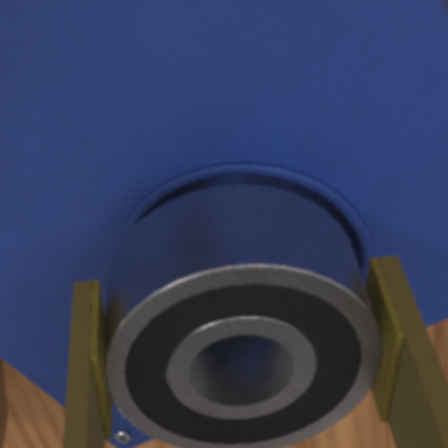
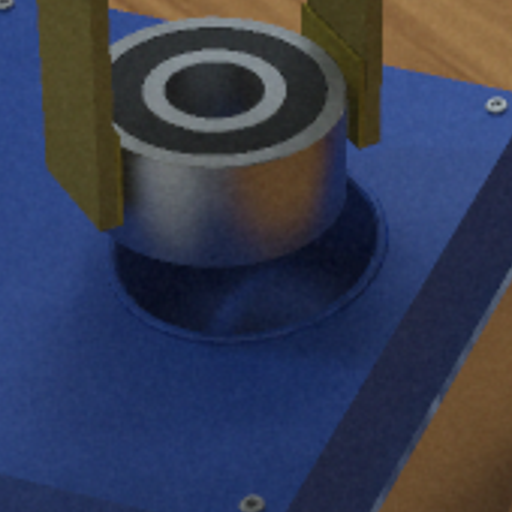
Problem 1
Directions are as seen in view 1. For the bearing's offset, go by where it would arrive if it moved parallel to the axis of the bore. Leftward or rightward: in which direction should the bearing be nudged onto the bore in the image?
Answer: Rightward

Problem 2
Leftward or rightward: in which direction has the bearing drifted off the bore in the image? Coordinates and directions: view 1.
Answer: Leftward

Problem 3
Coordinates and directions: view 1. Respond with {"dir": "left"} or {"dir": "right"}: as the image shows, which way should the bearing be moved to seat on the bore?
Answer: {"dir": "right"}

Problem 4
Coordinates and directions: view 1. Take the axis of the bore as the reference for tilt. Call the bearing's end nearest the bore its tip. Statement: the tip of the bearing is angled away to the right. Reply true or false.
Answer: false

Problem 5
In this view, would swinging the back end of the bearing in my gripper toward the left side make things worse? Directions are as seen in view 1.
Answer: No

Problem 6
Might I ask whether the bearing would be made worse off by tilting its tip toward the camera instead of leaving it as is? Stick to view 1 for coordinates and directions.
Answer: No

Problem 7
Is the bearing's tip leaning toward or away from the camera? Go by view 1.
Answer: It's leaning away from the camera.

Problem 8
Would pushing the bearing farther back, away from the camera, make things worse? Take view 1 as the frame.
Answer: No
